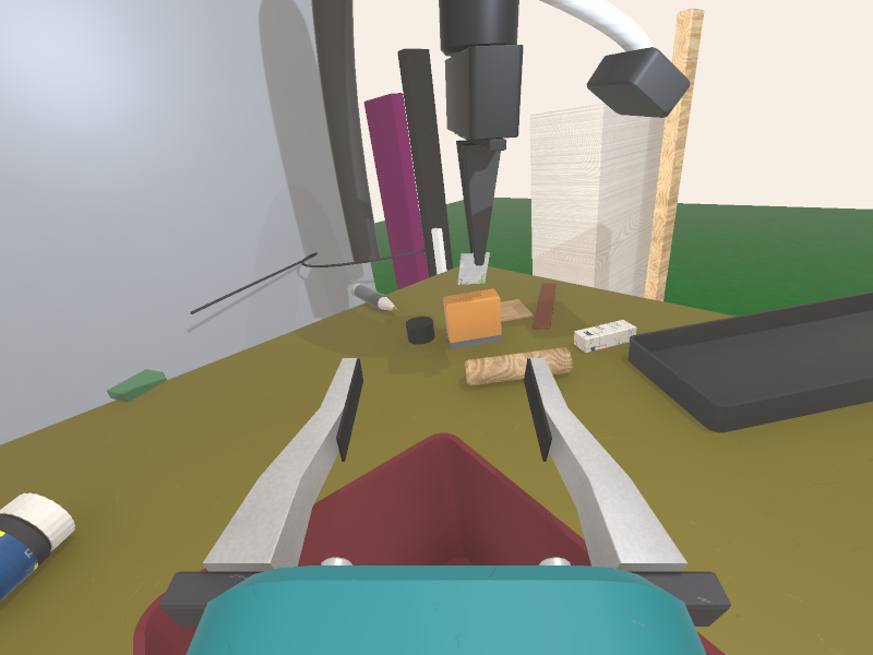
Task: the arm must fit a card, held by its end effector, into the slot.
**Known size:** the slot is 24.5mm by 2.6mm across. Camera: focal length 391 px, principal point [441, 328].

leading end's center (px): [471, 283]
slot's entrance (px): [467, 297]
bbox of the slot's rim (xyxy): [453, 294, 481, 300]
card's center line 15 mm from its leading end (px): [473, 269]
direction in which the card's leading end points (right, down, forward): [-0.06, 0.69, 0.72]
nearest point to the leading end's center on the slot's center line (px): [466, 286]
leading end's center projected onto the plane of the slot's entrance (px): [471, 293]
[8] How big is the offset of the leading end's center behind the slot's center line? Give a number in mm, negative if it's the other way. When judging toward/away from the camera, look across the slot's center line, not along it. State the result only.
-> 6.3
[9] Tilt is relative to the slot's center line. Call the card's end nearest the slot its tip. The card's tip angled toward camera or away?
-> away
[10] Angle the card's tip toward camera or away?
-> toward
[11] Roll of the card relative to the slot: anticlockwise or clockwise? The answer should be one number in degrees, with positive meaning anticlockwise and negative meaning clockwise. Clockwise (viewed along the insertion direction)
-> 0
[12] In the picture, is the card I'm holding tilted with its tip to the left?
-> Yes
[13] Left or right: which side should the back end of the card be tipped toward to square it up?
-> Left
